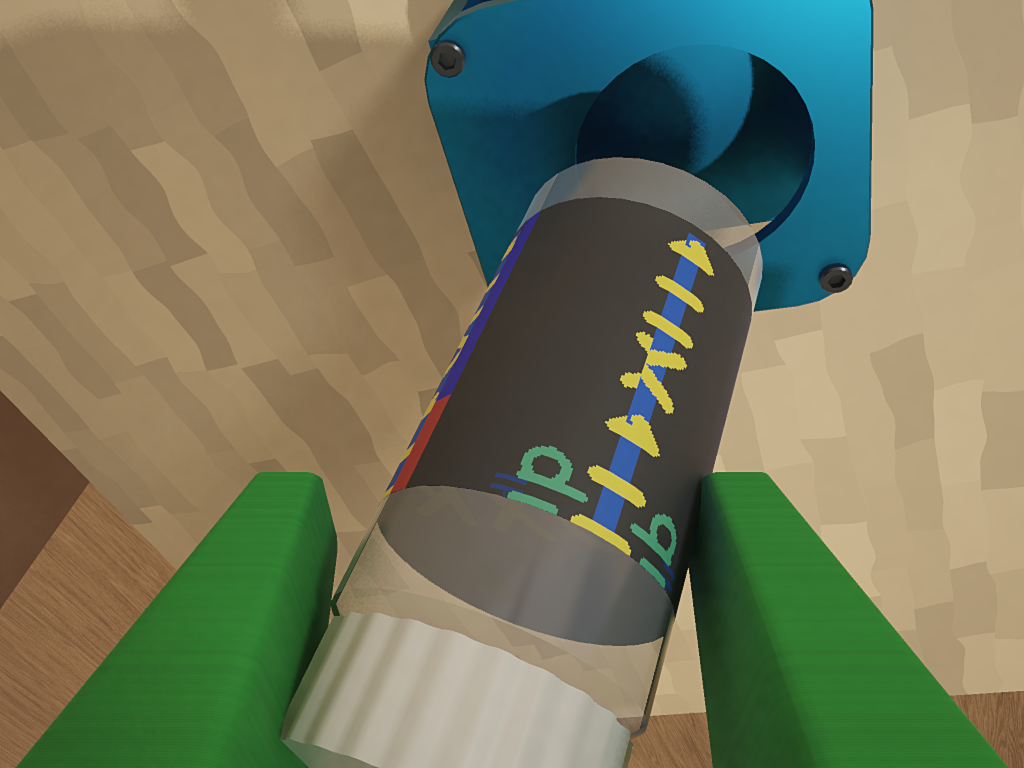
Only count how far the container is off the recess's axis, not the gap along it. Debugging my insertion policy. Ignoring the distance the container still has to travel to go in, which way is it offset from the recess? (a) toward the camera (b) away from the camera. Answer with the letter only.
b

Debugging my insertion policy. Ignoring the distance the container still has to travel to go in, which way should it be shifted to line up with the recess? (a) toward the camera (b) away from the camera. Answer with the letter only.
a

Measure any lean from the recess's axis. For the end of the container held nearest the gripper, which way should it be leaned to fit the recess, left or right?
right

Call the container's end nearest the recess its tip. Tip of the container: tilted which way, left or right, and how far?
14° to the right

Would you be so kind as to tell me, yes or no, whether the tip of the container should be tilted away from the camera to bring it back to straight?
Yes

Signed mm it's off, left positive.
7 mm

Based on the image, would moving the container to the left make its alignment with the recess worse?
Yes

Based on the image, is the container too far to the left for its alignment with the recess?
Yes
